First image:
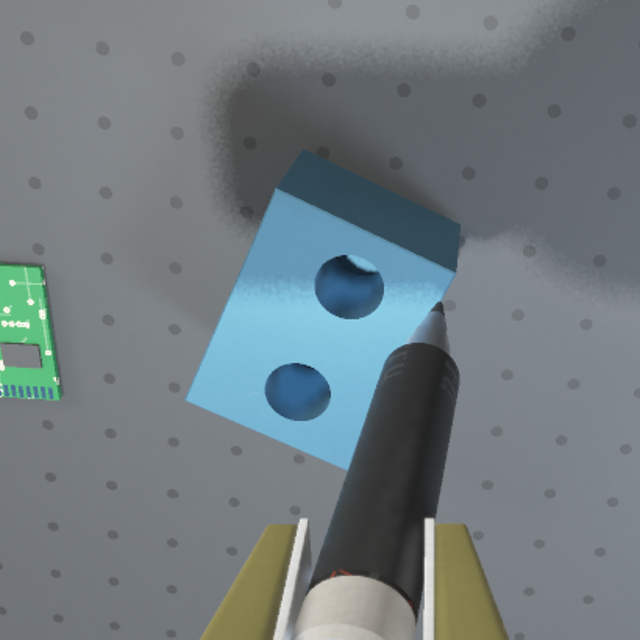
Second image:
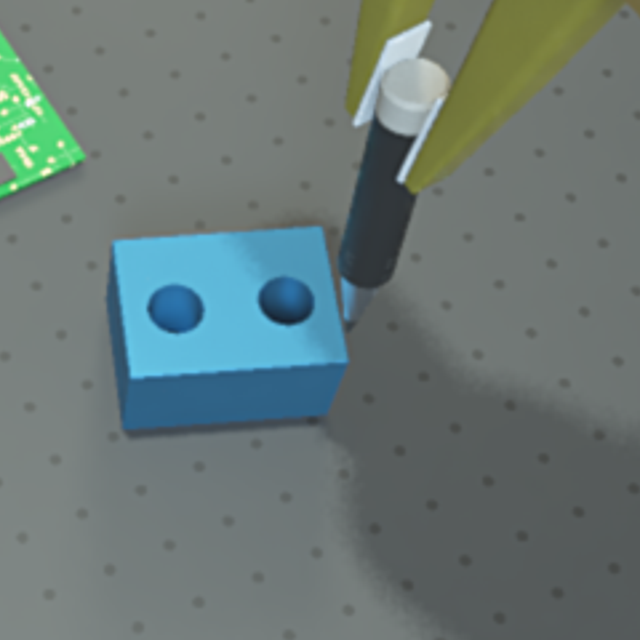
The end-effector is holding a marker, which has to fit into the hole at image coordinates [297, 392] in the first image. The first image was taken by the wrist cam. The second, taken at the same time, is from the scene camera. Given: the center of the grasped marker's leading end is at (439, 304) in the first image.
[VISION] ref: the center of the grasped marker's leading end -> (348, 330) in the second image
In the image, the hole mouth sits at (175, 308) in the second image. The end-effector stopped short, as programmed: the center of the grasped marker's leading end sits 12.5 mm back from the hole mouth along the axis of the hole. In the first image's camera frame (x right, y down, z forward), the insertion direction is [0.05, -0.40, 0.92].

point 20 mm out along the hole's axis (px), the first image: (278, 442)
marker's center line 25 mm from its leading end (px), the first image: (423, 367)
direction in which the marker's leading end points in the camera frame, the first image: [0.11, -0.41, 0.90]
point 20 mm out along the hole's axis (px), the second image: (183, 267)
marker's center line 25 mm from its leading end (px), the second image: (363, 273)
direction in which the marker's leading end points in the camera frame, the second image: [0.05, 0.46, 0.88]
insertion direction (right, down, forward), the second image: [0.00, 0.43, 0.90]
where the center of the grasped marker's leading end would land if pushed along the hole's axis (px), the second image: (338, 354)
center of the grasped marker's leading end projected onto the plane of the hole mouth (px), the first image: (442, 279)
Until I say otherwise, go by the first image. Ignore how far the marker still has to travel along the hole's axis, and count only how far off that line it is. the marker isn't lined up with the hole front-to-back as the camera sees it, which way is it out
forward, toward the camera
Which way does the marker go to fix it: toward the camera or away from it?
Away from the camera, 35.9 mm.
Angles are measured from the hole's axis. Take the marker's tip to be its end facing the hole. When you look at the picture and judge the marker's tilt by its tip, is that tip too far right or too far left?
The tip is too far right.
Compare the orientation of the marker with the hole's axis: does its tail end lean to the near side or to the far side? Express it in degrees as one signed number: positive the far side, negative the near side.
+2
